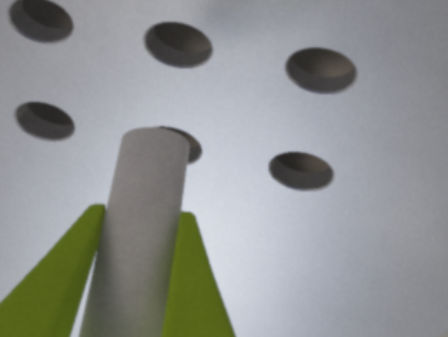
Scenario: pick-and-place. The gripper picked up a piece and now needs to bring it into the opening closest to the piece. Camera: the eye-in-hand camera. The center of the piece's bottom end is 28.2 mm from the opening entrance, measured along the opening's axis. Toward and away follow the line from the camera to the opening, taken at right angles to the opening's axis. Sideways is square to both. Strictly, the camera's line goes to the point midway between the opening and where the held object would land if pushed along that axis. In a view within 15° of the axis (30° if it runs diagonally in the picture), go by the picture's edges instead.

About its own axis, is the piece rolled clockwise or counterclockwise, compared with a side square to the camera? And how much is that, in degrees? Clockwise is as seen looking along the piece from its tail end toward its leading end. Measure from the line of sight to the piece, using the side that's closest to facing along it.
counterclockwise, 6°

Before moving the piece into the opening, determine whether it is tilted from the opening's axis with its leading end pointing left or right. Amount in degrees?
left, 12°

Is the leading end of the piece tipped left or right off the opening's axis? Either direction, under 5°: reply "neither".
left

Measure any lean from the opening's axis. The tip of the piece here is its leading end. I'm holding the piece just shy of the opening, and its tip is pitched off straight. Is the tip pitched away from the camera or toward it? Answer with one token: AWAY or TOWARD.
TOWARD

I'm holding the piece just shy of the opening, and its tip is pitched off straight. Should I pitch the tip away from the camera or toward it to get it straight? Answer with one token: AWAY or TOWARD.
AWAY

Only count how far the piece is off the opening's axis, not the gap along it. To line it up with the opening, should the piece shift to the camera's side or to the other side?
the camera's side

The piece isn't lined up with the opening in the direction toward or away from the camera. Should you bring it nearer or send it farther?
Nearer
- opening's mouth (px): (177, 45)
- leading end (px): (155, 143)
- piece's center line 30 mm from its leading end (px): (132, 278)
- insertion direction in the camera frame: [0.19, -0.54, 0.82]
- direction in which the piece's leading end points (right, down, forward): [0.05, -0.69, 0.72]
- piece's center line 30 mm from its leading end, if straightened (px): (103, 251)
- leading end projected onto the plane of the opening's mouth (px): (189, 72)
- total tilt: 13°
